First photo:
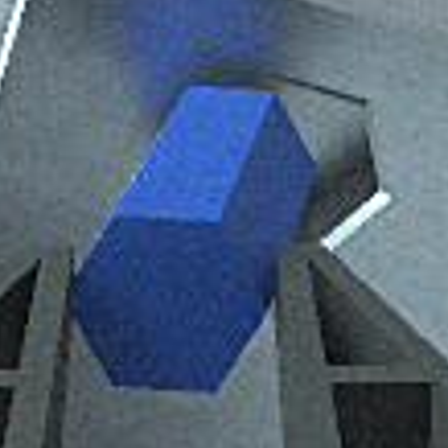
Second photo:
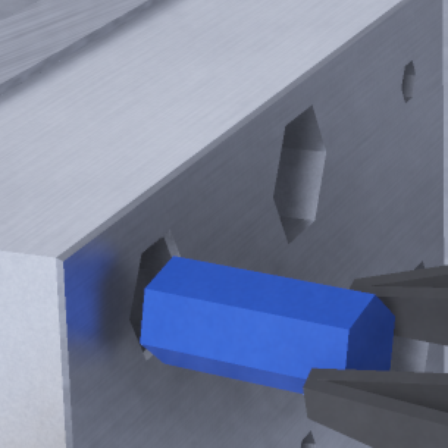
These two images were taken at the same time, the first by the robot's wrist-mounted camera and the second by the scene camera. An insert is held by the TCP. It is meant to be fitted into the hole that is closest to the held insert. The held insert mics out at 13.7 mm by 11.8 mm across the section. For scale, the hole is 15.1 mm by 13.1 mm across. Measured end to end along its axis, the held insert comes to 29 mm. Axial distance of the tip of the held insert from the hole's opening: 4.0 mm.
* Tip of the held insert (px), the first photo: (230, 160)
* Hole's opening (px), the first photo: (292, 168)
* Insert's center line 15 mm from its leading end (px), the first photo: (199, 229)
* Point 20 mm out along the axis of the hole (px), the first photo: (296, 274)
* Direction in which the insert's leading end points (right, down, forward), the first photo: [0.11, -0.15, 0.98]
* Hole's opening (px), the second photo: (158, 294)
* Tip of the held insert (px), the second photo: (168, 309)
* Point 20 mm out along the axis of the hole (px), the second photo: (303, 314)
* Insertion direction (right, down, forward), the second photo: [-0.94, -0.08, 0.33]
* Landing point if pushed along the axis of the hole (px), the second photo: (139, 305)
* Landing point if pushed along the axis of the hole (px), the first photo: (231, 142)

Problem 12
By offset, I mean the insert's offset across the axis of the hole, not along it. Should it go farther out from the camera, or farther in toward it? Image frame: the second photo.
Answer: Farther out from the camera, 5.2 mm.

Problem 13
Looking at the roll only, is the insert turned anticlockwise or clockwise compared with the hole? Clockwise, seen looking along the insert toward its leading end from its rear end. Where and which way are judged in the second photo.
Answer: Anticlockwise

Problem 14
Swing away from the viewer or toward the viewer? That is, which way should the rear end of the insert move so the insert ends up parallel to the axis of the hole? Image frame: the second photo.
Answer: Away

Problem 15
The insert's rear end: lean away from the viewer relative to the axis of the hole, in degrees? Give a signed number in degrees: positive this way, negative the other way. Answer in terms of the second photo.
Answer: -8

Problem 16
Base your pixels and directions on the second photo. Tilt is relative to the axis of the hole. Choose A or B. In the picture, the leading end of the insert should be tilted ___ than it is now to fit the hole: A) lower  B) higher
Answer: A

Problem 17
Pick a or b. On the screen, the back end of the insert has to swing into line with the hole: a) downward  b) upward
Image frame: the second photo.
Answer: b
